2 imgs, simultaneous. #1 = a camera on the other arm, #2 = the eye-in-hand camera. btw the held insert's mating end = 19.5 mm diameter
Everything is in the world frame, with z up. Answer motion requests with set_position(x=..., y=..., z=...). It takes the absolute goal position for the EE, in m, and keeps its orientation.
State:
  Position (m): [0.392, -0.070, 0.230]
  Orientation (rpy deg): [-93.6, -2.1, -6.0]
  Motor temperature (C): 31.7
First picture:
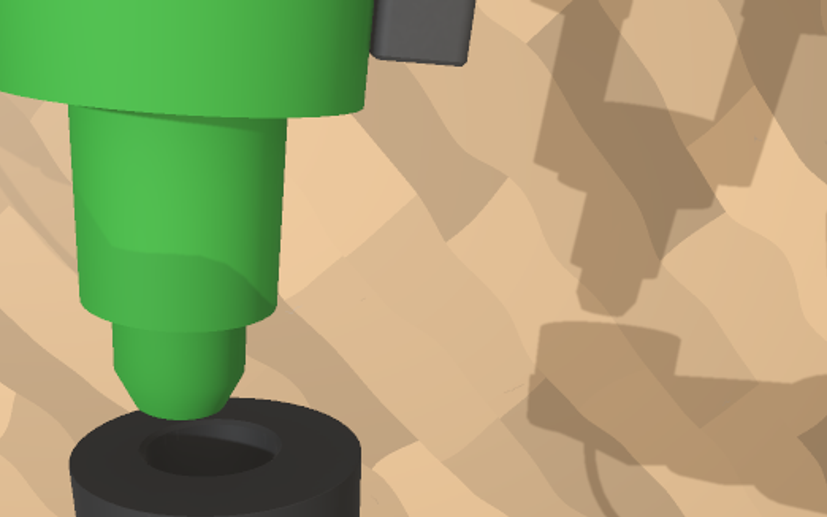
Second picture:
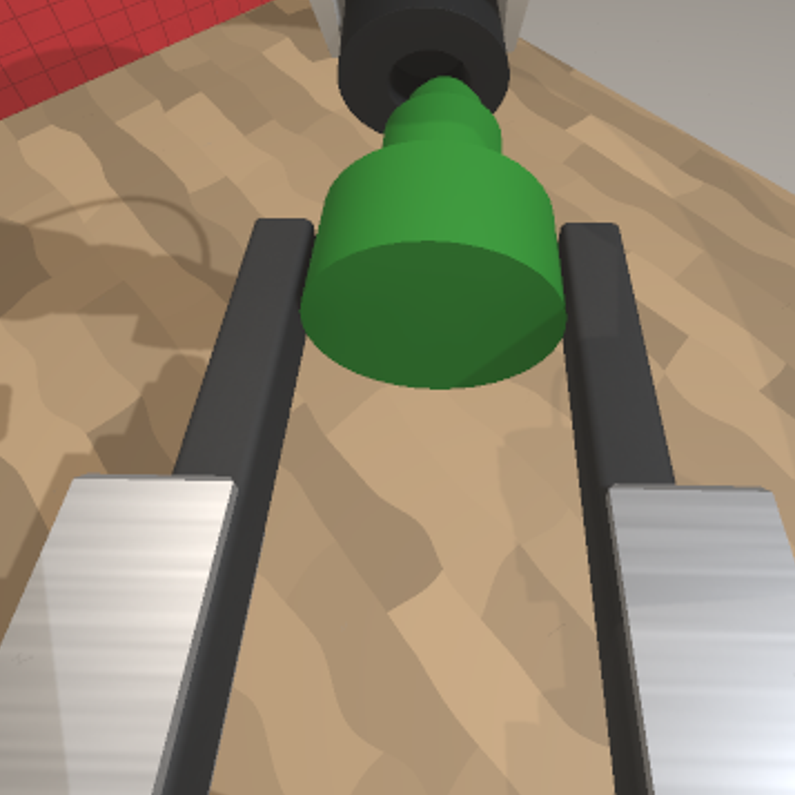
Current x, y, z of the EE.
[0.392, -0.070, 0.230]
